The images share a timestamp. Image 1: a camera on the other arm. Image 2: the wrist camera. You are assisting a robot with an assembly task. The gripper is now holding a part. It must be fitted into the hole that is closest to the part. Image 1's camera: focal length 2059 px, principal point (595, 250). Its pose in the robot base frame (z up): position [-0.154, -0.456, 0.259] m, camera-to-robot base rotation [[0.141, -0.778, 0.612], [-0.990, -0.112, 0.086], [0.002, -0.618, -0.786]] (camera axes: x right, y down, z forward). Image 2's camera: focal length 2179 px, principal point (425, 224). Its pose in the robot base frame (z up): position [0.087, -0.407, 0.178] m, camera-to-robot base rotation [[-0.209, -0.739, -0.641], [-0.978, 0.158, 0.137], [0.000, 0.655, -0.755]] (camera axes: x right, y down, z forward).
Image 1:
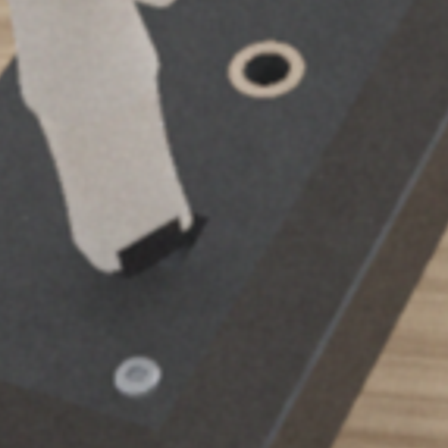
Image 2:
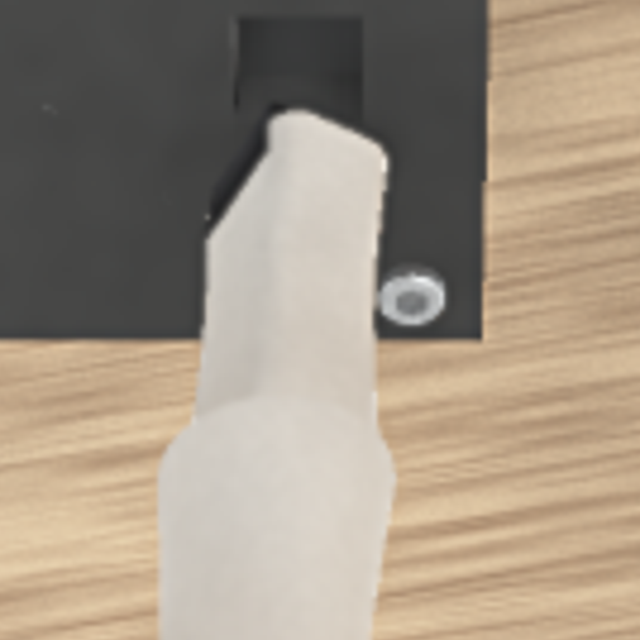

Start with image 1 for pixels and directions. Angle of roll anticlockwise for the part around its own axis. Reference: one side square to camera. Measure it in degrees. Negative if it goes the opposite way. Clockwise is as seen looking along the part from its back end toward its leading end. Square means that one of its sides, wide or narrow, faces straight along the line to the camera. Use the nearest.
20

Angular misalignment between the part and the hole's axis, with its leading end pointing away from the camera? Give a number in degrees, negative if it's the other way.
0

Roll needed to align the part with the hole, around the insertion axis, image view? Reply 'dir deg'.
ccw 30

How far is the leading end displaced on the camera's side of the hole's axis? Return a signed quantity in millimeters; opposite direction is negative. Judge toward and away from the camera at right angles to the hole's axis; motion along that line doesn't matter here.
3.9

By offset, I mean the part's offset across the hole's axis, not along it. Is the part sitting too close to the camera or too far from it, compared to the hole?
Too close
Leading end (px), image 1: (140, 256)
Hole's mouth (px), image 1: (161, 234)
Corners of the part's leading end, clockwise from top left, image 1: (114, 254), (146, 235), (166, 258), (134, 277)
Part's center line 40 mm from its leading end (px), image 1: (77, 30)
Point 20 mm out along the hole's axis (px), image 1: (133, 129)
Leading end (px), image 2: (300, 140)
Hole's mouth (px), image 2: (297, 70)
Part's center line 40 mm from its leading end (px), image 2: (269, 575)
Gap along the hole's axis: 1.6 mm
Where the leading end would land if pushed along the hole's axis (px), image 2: (300, 126)
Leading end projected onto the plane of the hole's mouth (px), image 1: (142, 264)
